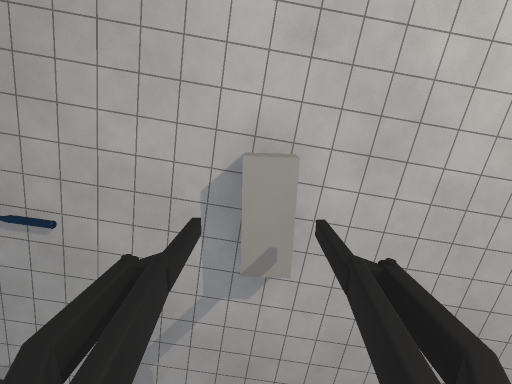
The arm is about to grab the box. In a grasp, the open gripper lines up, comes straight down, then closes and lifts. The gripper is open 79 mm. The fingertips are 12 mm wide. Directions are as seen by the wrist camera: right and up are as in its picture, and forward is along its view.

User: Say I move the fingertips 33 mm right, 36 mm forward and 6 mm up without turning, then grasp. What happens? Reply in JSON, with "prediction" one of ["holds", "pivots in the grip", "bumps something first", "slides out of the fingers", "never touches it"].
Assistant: {"prediction": "bumps something first"}
